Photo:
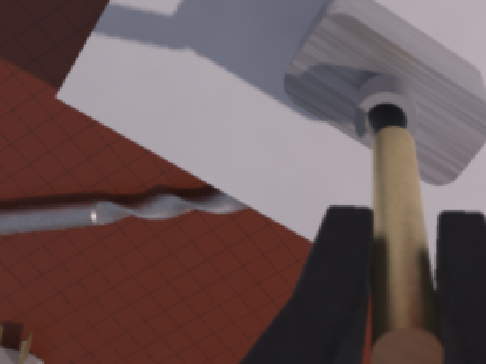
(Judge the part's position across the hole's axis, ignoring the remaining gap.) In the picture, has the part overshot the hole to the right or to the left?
It has overshot to the right.

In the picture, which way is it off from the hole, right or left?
right

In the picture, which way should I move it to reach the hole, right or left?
left

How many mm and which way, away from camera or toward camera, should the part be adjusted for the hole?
3 mm toward the camera.

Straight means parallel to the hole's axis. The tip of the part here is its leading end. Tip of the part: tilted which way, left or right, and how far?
2° to the left

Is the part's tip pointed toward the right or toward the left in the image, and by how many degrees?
Toward the left, 2°

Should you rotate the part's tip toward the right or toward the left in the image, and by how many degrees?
Toward the right, 2°
